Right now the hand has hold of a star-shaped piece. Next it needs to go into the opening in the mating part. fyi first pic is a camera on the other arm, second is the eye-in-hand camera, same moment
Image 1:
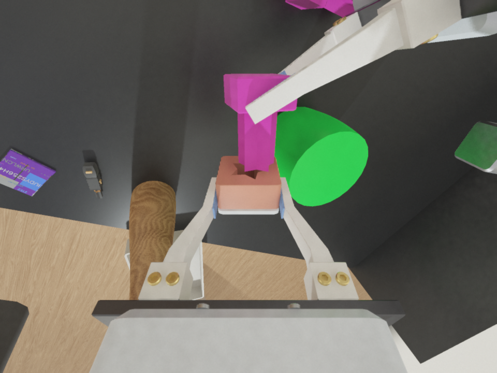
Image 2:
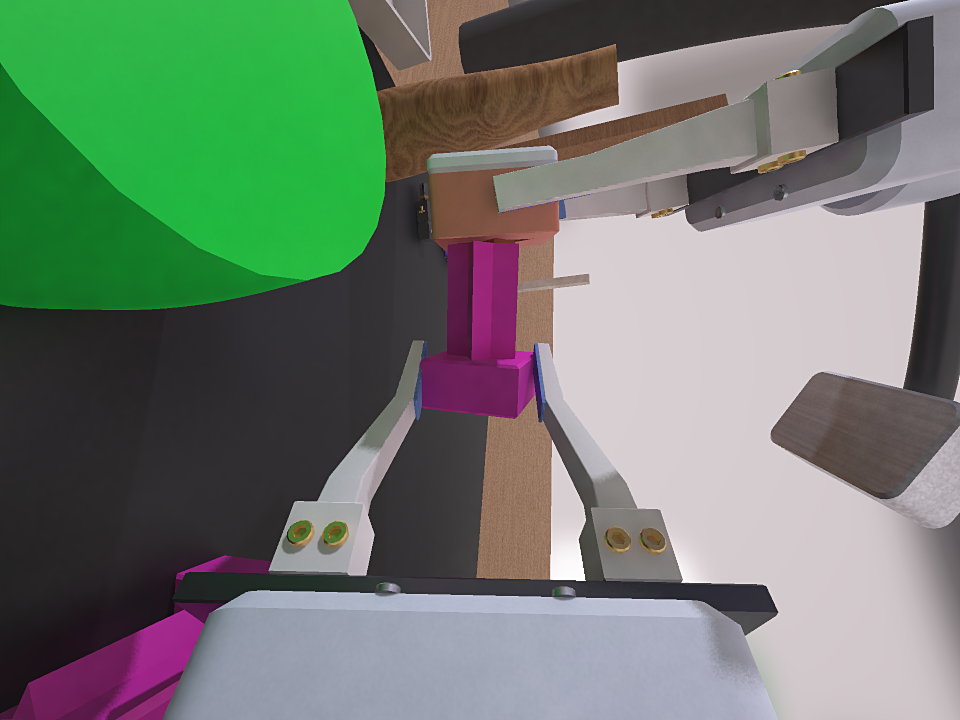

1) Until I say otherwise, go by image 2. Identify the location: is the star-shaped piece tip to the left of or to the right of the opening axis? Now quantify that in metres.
left, 0.0031 m
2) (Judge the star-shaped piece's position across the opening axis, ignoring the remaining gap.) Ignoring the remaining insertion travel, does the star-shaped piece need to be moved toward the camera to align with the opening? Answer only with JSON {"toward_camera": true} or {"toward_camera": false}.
{"toward_camera": false}
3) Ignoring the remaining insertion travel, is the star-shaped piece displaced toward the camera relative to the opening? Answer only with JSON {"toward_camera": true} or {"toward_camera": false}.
{"toward_camera": true}
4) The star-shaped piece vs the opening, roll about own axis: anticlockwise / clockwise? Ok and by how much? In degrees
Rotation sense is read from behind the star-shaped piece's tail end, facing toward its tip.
anticlockwise, 17.2°
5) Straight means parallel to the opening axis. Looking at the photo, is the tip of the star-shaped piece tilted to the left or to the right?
To the right.
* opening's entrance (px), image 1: [248, 168]
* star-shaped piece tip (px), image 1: [256, 165]
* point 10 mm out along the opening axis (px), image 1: [248, 156]
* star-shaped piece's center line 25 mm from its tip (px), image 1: [257, 130]
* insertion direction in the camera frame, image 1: [0.00, 0.82, 0.57]
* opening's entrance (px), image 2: [494, 242]
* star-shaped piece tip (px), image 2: [486, 245]
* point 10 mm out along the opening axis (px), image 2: [496, 270]
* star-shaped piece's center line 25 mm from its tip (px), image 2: [484, 316]
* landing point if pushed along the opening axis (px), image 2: [485, 241]
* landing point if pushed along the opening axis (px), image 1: [256, 166]
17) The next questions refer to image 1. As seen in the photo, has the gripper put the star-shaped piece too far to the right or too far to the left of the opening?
It has put it too far to the right.
